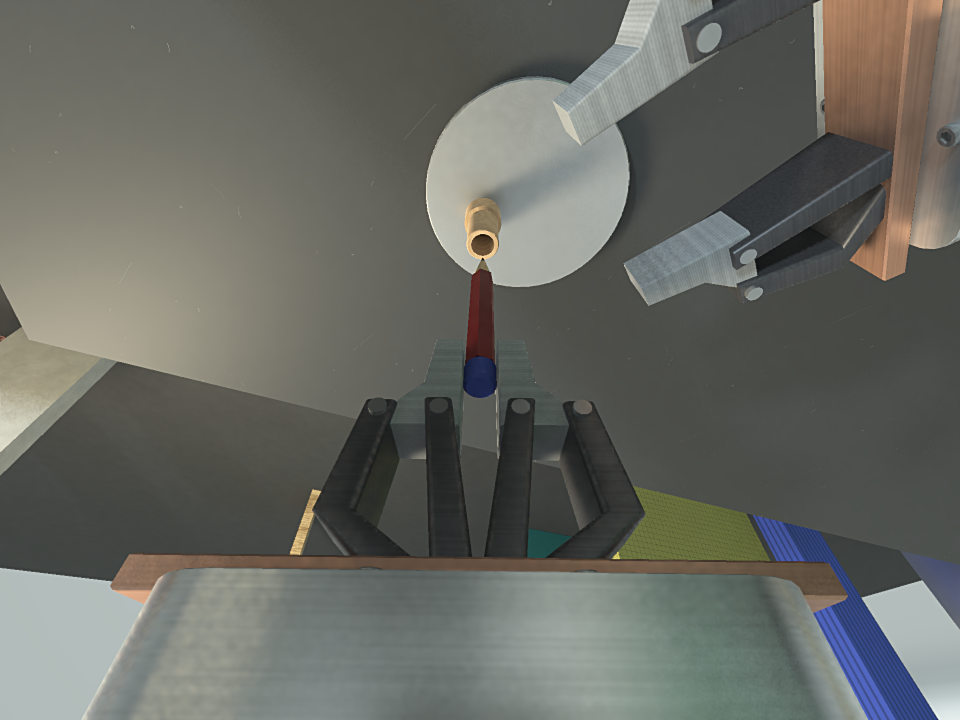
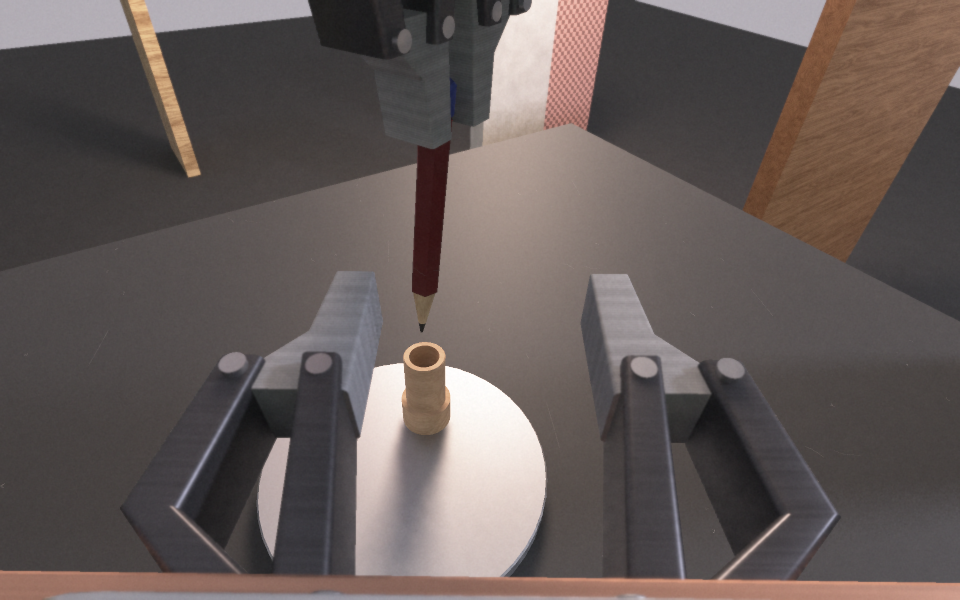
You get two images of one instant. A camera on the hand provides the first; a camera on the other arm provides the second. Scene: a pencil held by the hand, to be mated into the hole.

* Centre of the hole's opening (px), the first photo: (482, 245)
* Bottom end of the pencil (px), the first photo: (482, 258)
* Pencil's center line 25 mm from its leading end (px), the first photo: (482, 281)
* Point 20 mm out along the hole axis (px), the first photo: (482, 264)
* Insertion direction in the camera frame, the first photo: [0.01, -0.68, 0.74]
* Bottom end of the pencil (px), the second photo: (421, 331)
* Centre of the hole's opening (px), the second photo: (424, 356)
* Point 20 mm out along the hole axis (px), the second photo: (422, 318)
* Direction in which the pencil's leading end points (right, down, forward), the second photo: [-0.12, 0.73, 0.67]
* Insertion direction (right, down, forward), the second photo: [-0.04, 0.76, 0.64]
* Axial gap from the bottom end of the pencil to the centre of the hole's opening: 1.30 cm
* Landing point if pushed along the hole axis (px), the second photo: (422, 355)
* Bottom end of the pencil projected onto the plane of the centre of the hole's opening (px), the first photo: (482, 246)
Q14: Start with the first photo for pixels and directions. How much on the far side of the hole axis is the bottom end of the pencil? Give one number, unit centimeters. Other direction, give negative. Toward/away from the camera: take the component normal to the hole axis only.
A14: 0.07
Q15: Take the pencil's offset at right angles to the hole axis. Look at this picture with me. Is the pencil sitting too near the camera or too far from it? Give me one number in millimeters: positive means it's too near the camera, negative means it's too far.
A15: -0.7 mm
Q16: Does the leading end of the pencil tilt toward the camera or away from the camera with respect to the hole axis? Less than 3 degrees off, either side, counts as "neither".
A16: Away
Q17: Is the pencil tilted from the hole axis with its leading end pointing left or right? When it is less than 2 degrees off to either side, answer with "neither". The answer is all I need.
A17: neither
